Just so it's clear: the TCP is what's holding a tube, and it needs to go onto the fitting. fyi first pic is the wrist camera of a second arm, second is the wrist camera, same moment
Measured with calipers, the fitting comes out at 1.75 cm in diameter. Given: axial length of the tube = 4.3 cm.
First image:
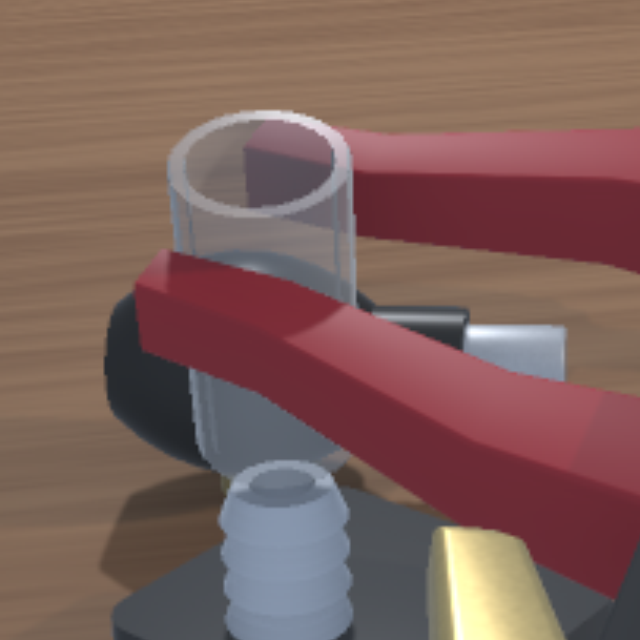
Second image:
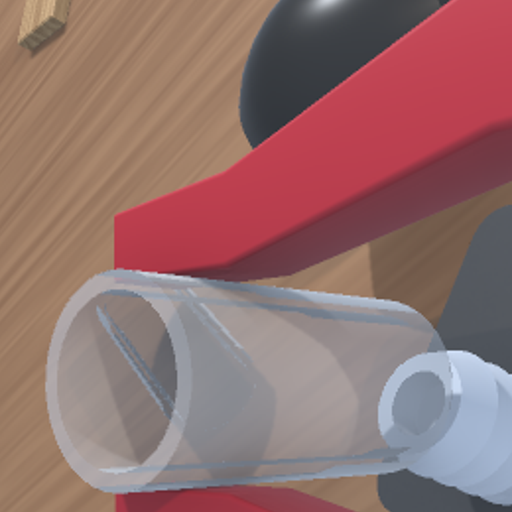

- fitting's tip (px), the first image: (282, 483)
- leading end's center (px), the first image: (278, 430)
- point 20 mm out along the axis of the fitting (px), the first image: (274, 345)
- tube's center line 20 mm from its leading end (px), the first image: (270, 314)
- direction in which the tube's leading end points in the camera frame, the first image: [0.03, 0.78, 0.62]
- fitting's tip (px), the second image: (418, 403)
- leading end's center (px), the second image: (377, 386)
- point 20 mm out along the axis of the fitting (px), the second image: (308, 355)
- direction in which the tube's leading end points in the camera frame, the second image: [0.72, 0.01, 0.69]
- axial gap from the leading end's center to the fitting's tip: 7.8 mm
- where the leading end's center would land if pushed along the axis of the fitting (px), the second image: (418, 404)
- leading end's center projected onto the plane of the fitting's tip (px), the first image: (281, 483)
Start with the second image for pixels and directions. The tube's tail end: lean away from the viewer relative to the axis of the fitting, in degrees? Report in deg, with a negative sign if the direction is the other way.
-13
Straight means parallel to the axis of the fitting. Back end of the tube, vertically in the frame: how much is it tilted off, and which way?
13°, down
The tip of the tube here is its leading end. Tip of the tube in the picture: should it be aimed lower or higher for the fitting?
lower
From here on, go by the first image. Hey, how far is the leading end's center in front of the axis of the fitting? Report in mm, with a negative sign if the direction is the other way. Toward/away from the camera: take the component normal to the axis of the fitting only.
0.2
